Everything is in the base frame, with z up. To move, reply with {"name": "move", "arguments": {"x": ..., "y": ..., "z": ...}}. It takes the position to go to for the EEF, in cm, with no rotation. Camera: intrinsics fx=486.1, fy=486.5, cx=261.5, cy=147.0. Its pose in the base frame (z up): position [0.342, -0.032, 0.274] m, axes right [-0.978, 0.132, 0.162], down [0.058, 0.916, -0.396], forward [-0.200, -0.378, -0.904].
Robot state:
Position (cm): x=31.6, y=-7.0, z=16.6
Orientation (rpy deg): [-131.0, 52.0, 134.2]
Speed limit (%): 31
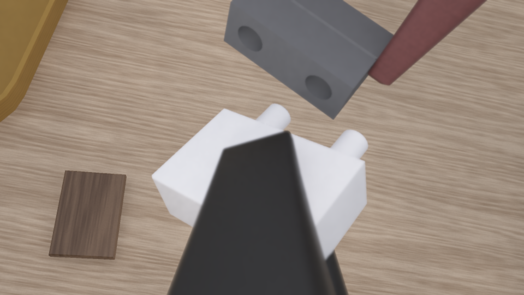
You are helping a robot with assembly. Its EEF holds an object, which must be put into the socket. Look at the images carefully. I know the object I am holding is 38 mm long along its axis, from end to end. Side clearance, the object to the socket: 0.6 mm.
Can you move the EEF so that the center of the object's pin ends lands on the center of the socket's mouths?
{"name": "move", "arguments": {"x": 32.2, "y": -8.9, "z": 16.6}}
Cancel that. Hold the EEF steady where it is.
{"name": "move", "arguments": {"x": 31.6, "y": -7.0, "z": 16.6}}
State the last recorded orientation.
[-131.0, 52.0, 134.2]
